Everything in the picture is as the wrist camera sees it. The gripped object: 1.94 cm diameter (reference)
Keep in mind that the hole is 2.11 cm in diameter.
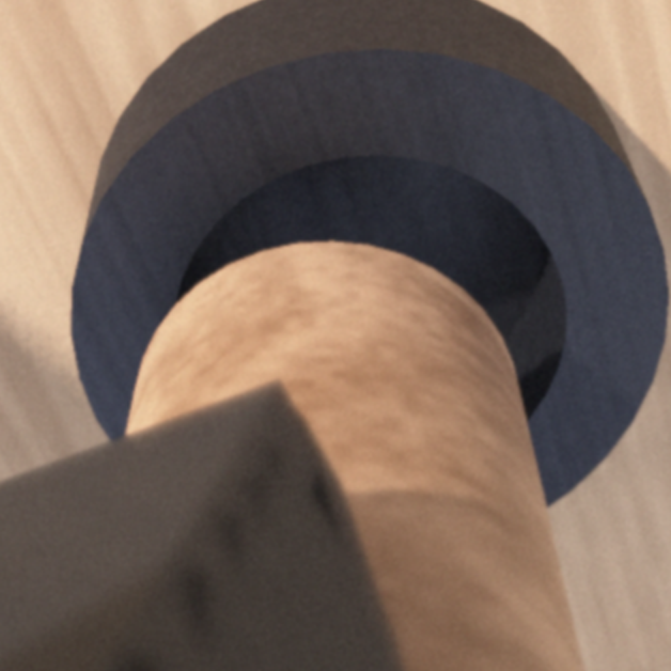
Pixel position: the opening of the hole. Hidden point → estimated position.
(370, 337)
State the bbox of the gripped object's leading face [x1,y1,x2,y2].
[134, 242, 517, 572]
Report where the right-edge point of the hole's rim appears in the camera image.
(566, 323)
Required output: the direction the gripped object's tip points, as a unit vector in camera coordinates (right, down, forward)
[-0.01, -0.53, 0.85]
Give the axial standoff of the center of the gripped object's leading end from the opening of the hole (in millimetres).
6.2 mm
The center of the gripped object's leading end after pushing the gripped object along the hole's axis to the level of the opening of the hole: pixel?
(324, 353)
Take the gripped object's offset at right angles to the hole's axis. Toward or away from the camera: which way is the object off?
Away from the camera
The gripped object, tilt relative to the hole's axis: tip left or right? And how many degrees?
right, 1°
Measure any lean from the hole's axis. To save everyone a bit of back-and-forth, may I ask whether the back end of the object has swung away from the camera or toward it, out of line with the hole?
Toward
